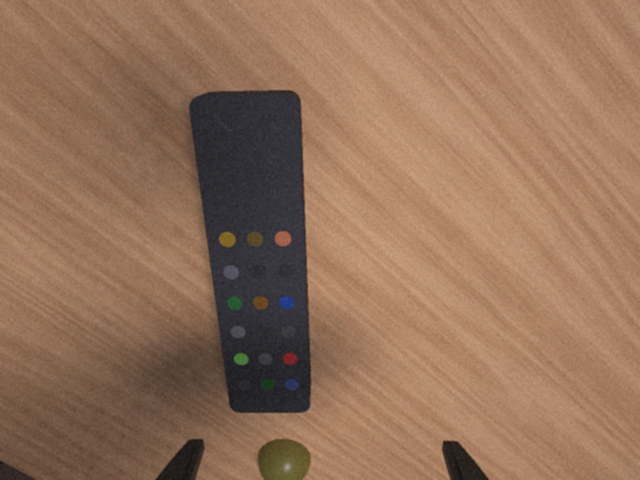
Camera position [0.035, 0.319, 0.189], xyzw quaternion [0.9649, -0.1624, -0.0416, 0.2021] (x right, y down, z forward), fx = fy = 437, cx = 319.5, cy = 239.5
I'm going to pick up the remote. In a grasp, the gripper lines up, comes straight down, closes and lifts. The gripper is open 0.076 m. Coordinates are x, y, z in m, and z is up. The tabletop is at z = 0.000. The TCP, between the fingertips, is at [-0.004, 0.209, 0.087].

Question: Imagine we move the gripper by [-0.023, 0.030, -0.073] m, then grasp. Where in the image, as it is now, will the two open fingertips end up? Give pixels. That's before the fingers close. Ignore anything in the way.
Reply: [171, 275] and [338, 275]

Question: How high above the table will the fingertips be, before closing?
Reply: 0.013 m

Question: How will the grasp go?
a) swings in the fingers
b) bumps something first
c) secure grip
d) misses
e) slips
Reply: c

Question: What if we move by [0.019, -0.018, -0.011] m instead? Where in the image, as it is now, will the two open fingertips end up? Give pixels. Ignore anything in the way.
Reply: [282, 440] and [499, 441]

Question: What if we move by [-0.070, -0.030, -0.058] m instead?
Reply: [132, 419] and [286, 420]

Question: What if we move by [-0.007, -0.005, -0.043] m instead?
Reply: [220, 369] and [403, 370]

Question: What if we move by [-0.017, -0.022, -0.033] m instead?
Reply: [210, 423] and [394, 424]

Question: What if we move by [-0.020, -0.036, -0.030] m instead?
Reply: [217, 453] and [397, 454]
